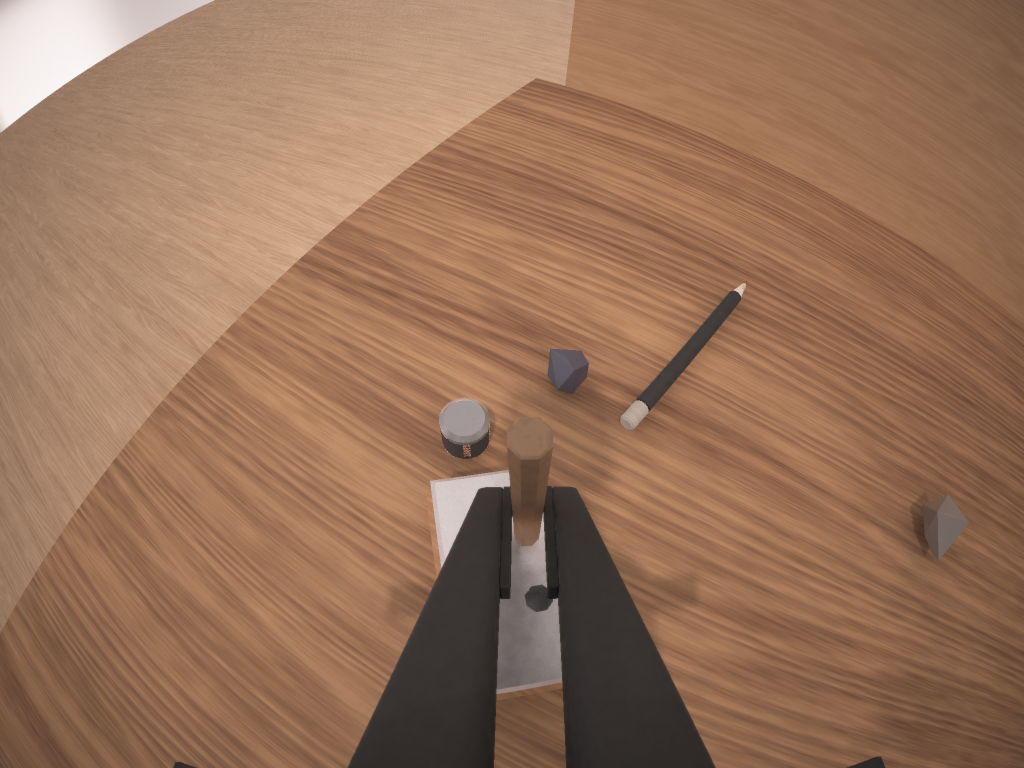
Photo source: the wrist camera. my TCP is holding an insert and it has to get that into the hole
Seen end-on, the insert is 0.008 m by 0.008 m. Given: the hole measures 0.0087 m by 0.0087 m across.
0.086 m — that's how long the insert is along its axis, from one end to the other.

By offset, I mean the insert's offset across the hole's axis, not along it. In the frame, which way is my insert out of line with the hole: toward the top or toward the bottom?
top
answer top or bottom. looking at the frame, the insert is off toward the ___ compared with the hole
top
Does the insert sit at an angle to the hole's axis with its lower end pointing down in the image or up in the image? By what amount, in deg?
up, 3.5°
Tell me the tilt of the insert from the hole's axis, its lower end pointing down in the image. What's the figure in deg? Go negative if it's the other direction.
-3.5
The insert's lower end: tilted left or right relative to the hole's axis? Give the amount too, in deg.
right, 3.7°
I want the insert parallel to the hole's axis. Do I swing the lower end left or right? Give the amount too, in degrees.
left, 3.7°
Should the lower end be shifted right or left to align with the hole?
right
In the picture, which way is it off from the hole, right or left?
left
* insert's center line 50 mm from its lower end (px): [528, 493]
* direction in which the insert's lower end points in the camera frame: [0.02, 0.48, 0.88]
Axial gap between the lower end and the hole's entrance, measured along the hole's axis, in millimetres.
Can't tell exactly from nearly end-on: probably 0 to 9 mm. A look from the side would settle it.
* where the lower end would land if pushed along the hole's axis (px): [526, 534]
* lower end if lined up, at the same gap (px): [539, 598]
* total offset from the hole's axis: 22.0 mm
